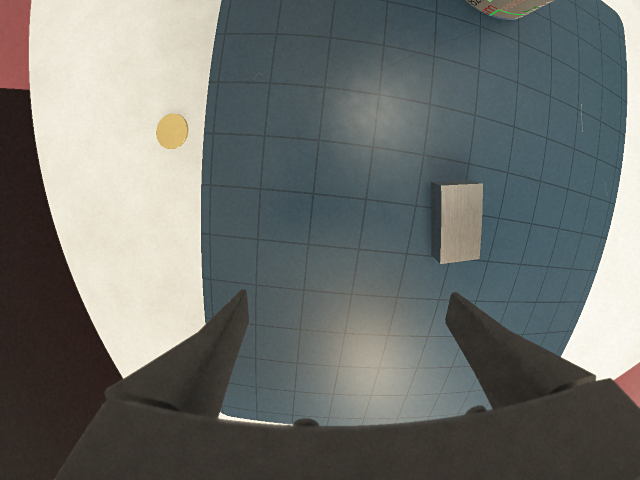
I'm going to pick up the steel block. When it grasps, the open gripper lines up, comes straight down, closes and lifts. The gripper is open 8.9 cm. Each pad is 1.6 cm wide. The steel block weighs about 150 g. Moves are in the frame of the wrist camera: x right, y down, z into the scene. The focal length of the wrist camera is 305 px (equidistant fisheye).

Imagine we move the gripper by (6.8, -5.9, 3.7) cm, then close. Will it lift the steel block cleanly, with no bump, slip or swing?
Yes

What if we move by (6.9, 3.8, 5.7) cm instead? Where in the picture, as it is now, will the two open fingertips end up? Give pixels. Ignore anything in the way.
(380, 345) and (498, 336)

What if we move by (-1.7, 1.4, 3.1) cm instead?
(231, 317) and (394, 321)

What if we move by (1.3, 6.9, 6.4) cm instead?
(293, 383) and (420, 380)

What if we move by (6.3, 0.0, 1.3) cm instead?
(388, 299) and (534, 293)

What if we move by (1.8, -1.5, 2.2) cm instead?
(293, 267) and (462, 269)

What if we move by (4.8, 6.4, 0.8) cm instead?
(353, 421) and (503, 403)
